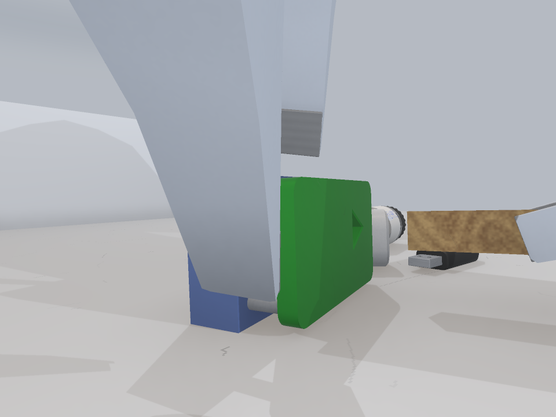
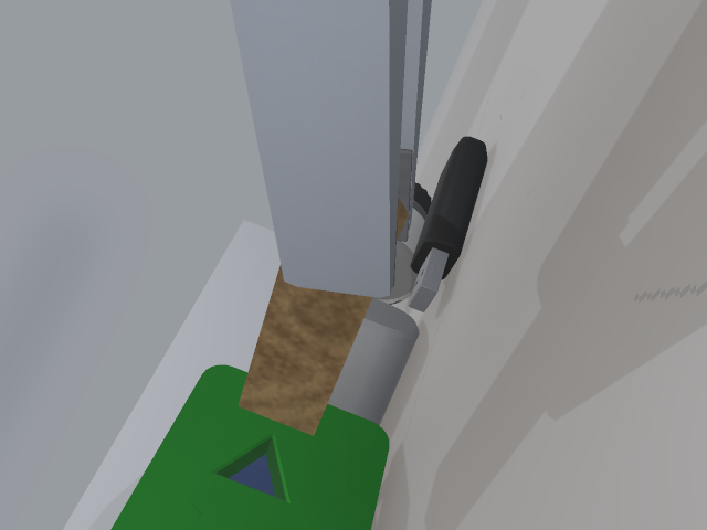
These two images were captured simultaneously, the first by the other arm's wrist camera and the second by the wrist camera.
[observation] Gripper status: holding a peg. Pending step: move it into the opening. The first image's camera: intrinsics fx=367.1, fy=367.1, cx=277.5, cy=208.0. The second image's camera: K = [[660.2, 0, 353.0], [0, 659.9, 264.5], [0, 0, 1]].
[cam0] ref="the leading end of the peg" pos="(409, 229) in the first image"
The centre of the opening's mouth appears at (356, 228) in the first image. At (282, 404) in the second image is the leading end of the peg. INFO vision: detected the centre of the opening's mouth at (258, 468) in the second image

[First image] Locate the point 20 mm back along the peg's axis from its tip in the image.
(469, 230)
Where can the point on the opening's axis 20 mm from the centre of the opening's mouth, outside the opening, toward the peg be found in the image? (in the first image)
(408, 229)
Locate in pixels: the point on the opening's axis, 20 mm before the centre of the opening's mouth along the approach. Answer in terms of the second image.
(281, 405)
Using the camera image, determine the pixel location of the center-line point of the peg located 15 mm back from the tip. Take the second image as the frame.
(303, 348)
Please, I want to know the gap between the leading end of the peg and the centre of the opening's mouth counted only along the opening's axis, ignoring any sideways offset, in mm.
20.6
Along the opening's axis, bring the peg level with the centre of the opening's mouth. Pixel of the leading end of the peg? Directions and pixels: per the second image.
(259, 468)
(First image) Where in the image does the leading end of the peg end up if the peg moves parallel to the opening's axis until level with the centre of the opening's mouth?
(356, 228)
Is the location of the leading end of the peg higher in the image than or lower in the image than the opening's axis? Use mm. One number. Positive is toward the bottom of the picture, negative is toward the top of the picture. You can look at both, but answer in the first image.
0.1
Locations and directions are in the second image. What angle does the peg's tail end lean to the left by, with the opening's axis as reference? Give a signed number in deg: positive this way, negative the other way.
0
